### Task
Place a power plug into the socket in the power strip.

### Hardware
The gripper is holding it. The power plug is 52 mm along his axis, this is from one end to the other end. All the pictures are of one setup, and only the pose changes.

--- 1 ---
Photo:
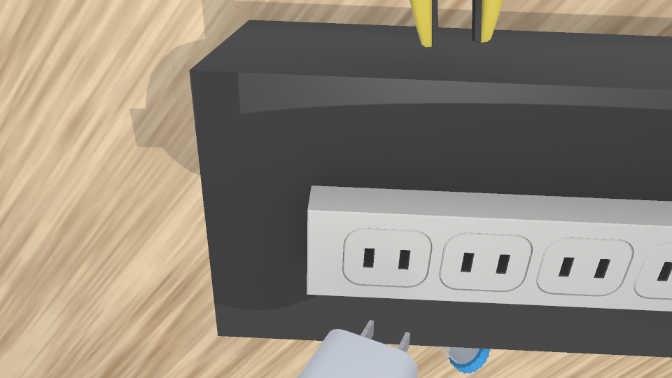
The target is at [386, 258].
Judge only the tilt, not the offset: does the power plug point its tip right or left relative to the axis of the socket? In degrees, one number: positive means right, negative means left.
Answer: +24
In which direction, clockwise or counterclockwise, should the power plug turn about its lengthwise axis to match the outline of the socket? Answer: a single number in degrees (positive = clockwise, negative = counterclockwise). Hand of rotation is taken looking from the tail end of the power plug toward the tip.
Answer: +2

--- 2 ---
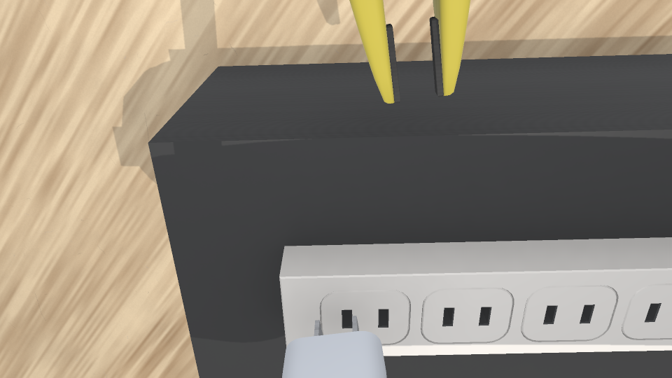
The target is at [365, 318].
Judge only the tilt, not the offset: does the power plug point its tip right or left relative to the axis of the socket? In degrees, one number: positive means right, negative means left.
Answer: +1
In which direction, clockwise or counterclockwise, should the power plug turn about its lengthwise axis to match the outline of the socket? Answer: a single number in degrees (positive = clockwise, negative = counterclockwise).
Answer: +8

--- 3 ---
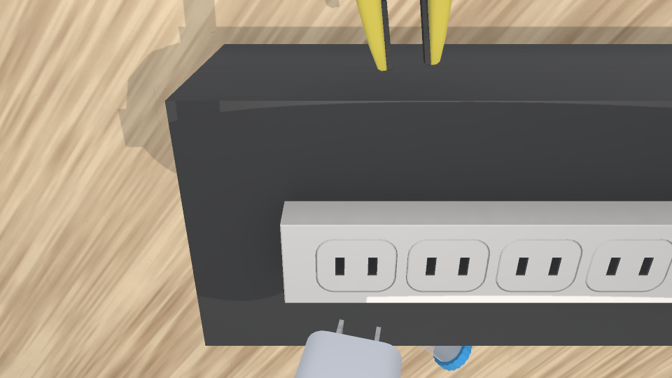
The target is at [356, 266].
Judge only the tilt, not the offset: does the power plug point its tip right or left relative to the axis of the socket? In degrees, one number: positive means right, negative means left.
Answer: +10
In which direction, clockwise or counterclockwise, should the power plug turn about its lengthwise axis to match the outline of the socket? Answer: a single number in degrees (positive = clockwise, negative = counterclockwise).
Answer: -5

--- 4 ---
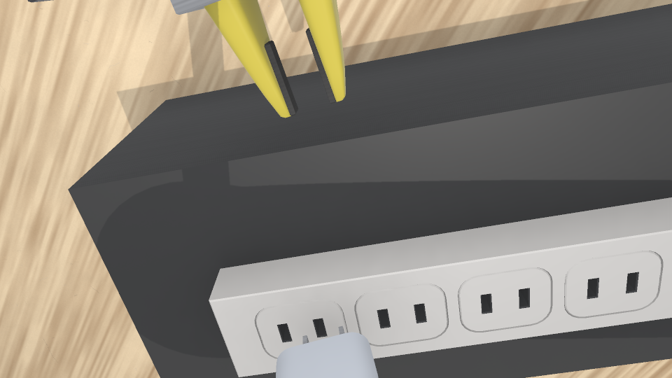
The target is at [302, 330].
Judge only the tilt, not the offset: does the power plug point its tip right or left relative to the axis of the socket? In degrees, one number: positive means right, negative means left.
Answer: -4
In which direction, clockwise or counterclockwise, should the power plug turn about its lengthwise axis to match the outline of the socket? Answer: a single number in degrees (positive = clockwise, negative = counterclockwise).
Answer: +3

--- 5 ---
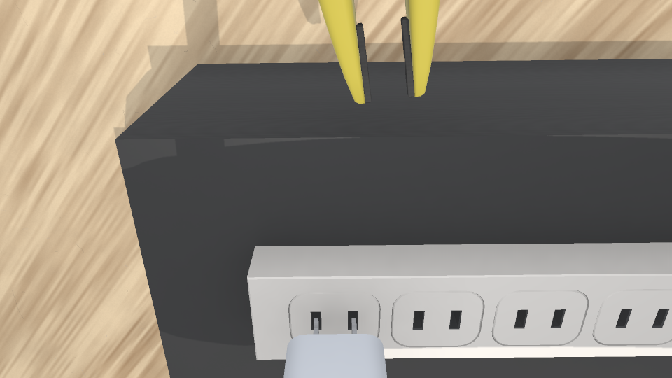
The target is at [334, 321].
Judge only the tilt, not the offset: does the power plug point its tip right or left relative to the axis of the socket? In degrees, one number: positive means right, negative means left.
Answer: 0
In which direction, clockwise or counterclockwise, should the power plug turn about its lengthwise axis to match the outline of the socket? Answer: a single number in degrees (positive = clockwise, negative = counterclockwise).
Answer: 0

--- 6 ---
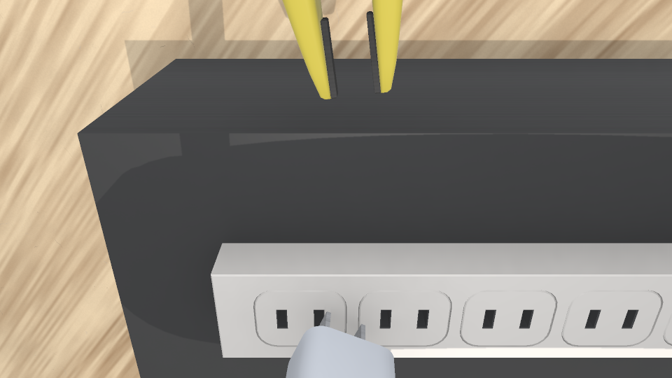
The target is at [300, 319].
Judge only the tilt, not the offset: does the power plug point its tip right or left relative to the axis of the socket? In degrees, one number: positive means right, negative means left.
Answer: +3
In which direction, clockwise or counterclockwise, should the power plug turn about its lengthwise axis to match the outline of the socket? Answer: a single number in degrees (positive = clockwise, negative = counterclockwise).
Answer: -23
